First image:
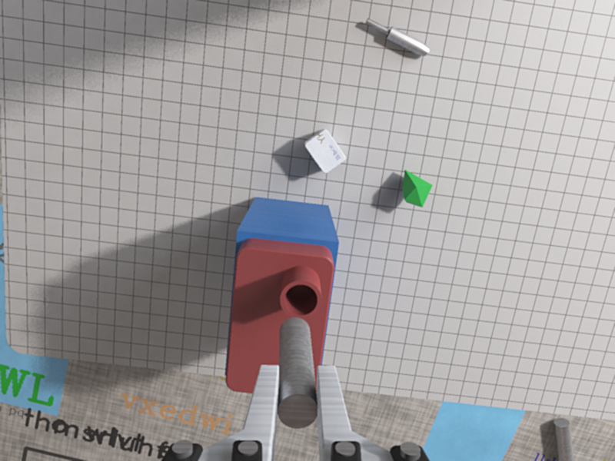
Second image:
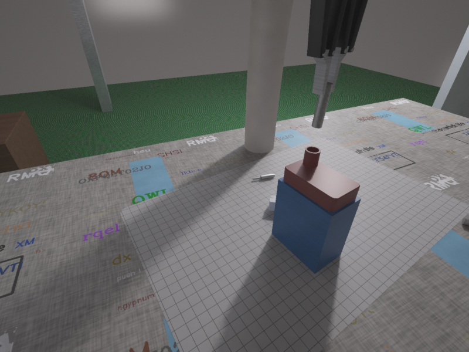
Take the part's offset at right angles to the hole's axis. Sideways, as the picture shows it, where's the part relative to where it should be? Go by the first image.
Too far left

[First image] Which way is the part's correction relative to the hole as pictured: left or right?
Right

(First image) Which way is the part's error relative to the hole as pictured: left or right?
Left

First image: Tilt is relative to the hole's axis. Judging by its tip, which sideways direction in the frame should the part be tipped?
Right

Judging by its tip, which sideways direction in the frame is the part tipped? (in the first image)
Left

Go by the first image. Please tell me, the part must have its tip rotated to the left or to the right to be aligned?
To the right.

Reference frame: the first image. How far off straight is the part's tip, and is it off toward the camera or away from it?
2°, toward the camera
